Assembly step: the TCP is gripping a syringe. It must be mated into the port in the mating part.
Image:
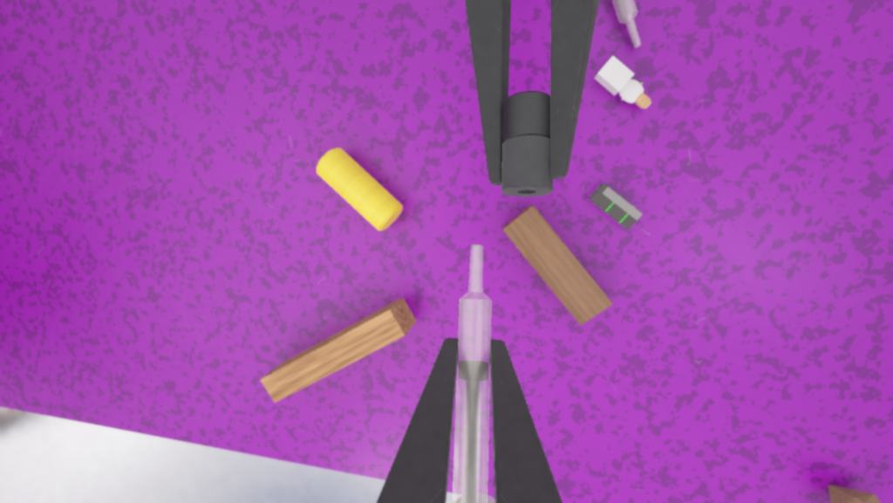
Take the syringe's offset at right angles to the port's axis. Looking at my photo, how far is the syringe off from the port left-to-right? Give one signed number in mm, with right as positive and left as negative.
-20 mm
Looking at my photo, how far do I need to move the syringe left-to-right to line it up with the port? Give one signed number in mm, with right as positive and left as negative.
+20 mm
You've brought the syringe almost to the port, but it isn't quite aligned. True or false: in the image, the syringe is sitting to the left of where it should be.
True
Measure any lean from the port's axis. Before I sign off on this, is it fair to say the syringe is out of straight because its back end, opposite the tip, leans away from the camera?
No
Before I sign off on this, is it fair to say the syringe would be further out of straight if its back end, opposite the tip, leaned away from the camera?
No
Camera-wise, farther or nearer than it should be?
Nearer
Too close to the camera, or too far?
Too close.
